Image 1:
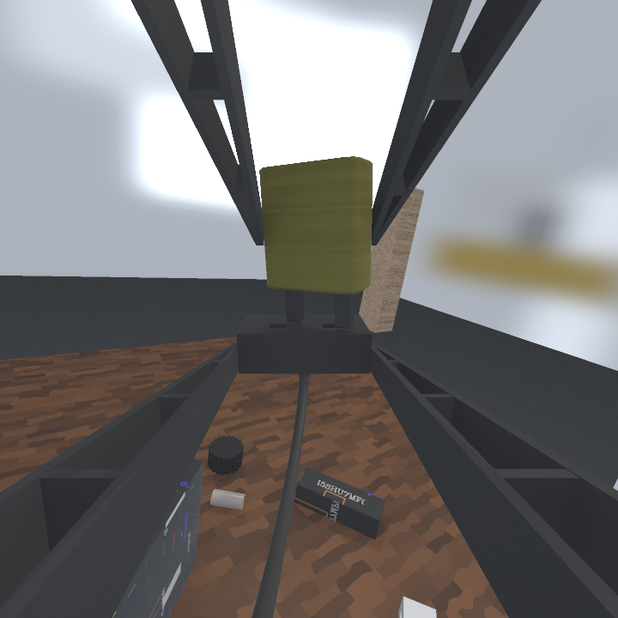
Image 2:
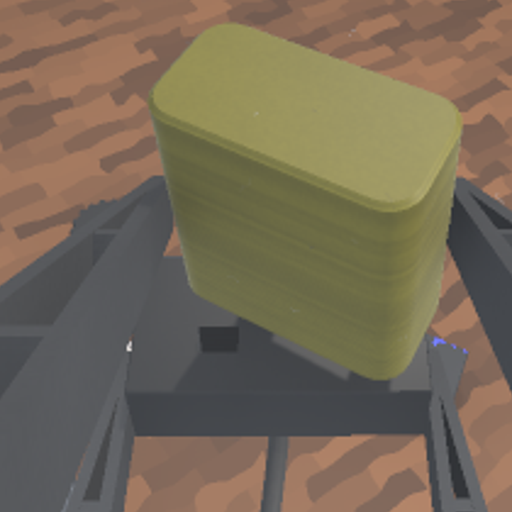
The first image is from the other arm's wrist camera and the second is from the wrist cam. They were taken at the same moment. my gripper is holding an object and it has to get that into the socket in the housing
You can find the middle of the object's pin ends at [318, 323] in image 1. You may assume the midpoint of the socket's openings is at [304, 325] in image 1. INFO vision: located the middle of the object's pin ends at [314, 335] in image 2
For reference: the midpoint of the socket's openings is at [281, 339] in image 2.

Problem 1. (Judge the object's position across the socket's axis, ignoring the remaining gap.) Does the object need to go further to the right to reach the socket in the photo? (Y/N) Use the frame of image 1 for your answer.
N
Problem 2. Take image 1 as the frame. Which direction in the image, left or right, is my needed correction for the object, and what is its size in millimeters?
Left, 5.7 mm
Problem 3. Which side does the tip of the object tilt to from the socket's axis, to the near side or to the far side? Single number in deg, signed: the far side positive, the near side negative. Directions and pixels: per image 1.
1.2
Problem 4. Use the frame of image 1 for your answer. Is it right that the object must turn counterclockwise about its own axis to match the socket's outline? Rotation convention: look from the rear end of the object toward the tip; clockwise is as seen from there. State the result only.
Yes
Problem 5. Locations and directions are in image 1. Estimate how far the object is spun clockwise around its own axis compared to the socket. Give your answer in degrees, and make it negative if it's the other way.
28.9
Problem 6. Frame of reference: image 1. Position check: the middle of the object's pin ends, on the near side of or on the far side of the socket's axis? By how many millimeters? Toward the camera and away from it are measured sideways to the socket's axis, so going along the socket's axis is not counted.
Far side, 0.3 mm
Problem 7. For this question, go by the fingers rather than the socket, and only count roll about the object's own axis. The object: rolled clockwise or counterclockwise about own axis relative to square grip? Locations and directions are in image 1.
Clockwise
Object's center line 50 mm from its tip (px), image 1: [315, 192]
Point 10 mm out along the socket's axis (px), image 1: [304, 302]
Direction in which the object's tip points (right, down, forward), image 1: [0.04, 0.96, 0.28]
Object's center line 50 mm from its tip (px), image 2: [304, 150]
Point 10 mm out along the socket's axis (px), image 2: [280, 308]
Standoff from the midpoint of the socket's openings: 1.0 mm
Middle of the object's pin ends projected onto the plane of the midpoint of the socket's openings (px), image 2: [314, 338]
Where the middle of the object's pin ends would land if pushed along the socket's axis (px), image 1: [318, 325]
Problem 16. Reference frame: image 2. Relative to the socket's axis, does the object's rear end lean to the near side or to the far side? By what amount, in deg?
Near side, 1.2 deg
